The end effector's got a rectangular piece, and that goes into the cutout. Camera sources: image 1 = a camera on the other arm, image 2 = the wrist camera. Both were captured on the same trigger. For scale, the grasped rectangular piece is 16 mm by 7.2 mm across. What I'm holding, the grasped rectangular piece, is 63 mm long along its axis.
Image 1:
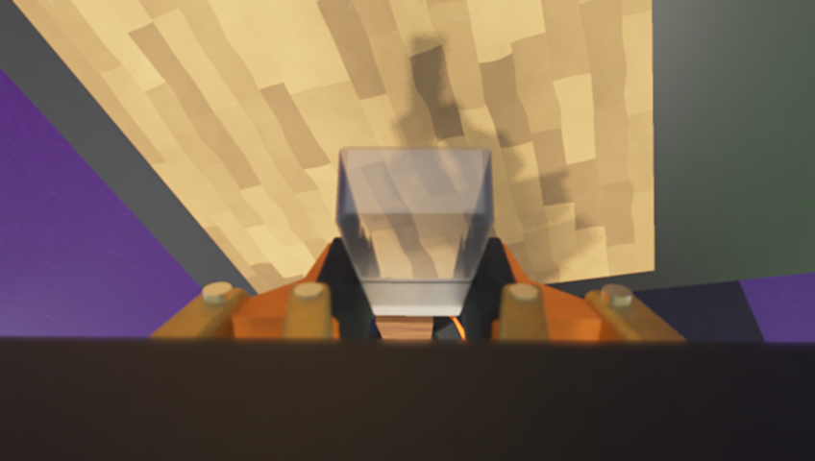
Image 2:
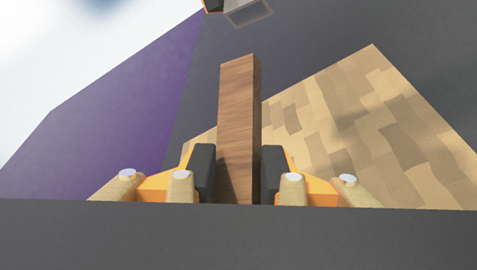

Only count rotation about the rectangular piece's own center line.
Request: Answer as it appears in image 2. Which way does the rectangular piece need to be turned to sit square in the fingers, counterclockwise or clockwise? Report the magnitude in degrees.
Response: 32 deg clockwise
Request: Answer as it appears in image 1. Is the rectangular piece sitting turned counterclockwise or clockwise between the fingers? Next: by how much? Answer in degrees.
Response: 32 deg clockwise
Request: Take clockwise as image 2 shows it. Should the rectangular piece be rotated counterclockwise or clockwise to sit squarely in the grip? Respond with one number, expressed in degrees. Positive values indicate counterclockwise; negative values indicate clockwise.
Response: -32
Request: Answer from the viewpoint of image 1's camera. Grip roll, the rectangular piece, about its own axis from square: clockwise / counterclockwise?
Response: clockwise
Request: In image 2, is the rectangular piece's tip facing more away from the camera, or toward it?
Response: away
